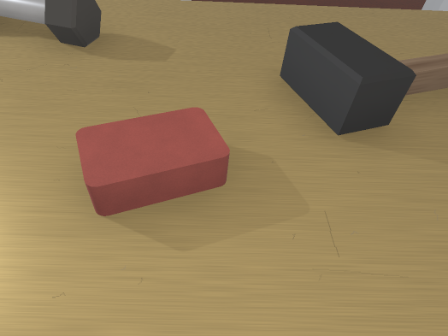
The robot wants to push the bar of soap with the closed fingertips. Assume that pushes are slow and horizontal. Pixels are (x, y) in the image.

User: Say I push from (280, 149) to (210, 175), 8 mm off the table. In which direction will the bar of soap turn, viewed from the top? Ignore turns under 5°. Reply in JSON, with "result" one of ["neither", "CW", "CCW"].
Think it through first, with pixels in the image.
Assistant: In the image, it goes mostly left.
The center of mass is at (153, 157). Projected to the push's height, it's at (154, 162).
The push's line passes below the center of mass.
Pushing left, below the center of mass, turns it clockwise.
Answer: {"result": "CW"}
